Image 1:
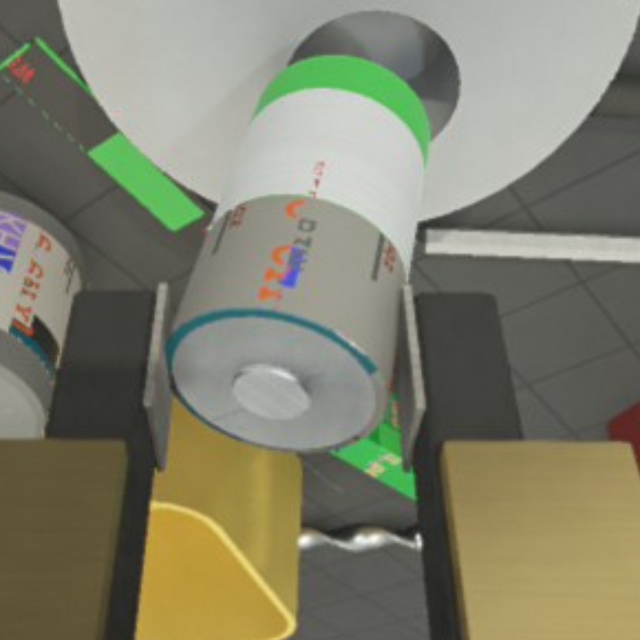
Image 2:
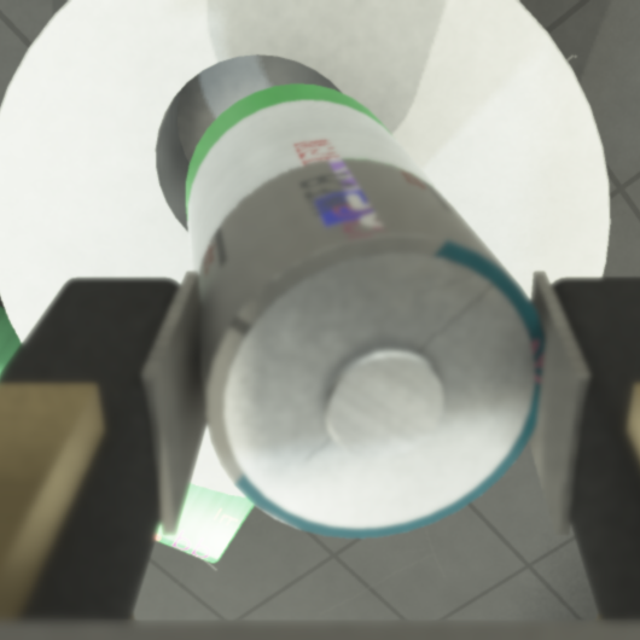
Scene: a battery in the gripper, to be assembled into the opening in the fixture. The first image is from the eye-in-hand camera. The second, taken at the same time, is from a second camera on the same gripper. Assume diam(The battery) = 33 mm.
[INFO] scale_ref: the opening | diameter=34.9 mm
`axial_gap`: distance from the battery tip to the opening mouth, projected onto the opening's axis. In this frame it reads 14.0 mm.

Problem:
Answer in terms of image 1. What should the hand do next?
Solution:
Swing the battery's tail end 9° right, pivoting on its tip. Move the battery 5.7 mm right and 0.9 mm away from the camera. Then slide it straight in.

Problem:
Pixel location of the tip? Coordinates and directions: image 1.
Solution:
(341, 133)

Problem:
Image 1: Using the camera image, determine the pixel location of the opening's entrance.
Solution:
(371, 92)

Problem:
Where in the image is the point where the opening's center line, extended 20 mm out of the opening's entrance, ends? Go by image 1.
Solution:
(372, 156)

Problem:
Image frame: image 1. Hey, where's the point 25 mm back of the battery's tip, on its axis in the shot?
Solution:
(317, 222)

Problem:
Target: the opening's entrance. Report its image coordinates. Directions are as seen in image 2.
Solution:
(263, 165)

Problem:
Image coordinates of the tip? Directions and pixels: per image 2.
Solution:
(297, 195)

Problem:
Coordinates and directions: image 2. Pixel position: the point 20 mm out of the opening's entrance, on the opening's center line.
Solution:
(256, 205)

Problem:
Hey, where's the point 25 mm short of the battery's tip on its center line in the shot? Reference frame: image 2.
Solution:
(323, 257)

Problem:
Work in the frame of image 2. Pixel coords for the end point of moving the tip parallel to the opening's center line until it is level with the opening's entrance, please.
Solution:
(298, 168)

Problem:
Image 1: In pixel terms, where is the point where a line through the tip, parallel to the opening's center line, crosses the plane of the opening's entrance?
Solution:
(342, 89)

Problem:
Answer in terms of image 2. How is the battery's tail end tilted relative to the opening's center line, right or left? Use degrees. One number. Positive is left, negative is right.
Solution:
-9

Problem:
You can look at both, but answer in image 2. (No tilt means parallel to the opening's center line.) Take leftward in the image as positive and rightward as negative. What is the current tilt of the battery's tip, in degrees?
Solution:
9°
